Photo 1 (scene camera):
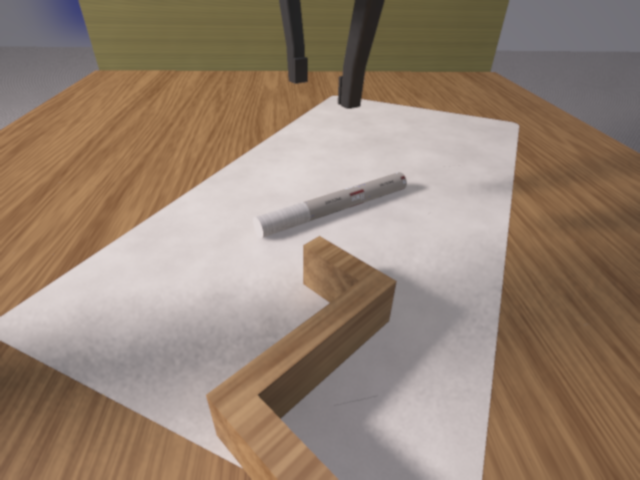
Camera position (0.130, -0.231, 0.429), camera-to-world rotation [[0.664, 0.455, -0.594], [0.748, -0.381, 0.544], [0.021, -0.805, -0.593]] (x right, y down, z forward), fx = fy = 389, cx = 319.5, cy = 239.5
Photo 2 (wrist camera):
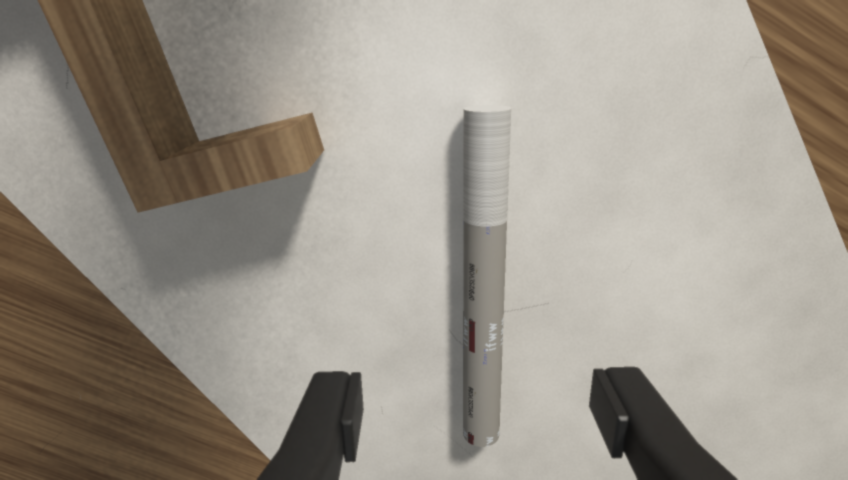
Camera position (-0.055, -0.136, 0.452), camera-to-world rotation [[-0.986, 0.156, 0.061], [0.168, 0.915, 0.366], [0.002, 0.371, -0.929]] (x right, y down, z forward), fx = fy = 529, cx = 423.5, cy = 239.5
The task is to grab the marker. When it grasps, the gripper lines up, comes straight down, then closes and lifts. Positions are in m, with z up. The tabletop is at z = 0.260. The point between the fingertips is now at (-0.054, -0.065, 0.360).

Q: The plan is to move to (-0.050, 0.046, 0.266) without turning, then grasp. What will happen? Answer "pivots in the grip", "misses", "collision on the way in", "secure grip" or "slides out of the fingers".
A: misses

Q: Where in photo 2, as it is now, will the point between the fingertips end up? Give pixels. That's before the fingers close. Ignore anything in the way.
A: (480, 457)
